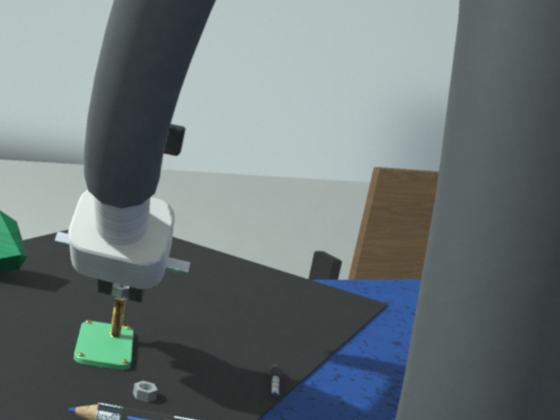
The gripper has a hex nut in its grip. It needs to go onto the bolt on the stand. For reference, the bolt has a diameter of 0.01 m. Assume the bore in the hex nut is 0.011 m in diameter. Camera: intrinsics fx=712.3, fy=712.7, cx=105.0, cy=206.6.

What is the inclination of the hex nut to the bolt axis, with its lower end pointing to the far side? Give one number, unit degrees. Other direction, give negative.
3
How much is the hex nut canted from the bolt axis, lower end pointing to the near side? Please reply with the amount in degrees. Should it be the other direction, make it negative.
-3
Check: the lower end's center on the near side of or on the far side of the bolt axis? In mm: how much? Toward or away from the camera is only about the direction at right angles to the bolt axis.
Can't tell exactly from this view: probably between 4.0 mm to the near side and 7.0 mm to the far side. A closer look or another angle would help.
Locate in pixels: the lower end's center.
(121, 294)
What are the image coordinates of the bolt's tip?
(120, 298)
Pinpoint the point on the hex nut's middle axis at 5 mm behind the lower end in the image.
(121, 289)
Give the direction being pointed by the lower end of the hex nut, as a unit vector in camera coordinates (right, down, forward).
[-0.02, 0.96, 0.29]
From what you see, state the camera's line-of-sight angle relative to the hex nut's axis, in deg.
66
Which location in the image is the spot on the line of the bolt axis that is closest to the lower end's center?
(121, 295)
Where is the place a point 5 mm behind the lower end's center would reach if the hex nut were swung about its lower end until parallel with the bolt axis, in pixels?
(122, 288)
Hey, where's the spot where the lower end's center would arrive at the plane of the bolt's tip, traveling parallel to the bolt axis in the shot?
(121, 297)
